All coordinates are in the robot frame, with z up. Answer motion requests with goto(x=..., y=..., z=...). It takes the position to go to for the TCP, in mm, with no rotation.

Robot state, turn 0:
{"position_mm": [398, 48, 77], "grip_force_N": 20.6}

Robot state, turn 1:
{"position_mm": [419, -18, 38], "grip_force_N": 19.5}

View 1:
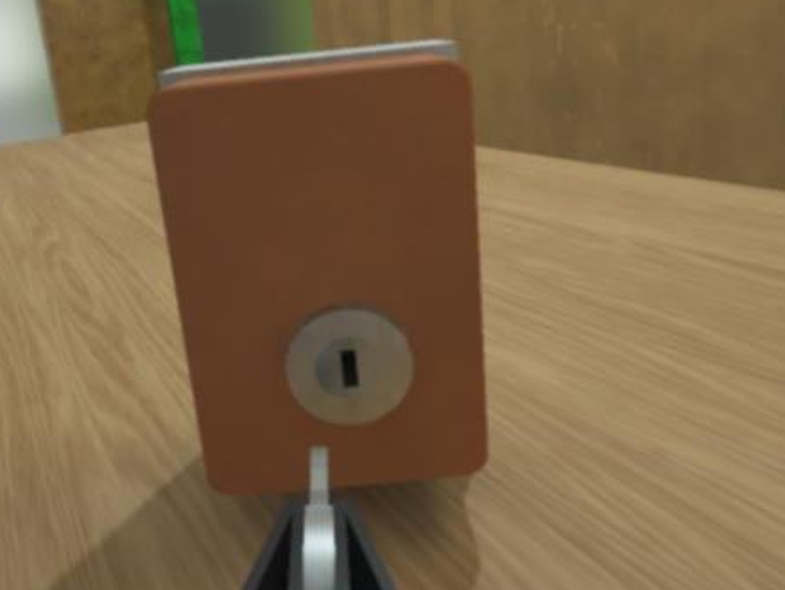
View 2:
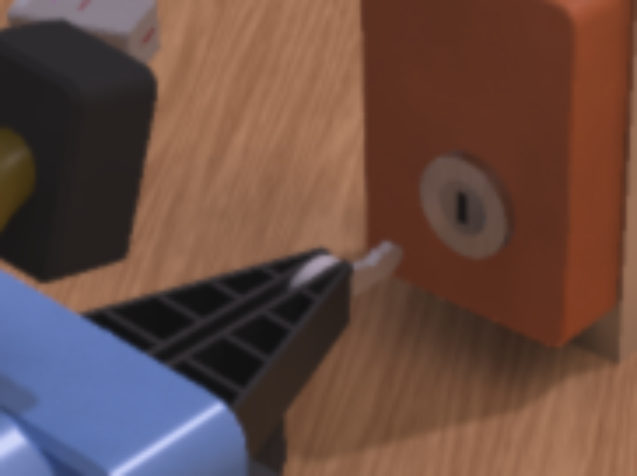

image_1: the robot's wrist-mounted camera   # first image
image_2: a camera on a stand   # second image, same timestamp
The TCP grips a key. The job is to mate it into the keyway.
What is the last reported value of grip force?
19.5 N

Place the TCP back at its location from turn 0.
goto(x=398, y=48, z=77)
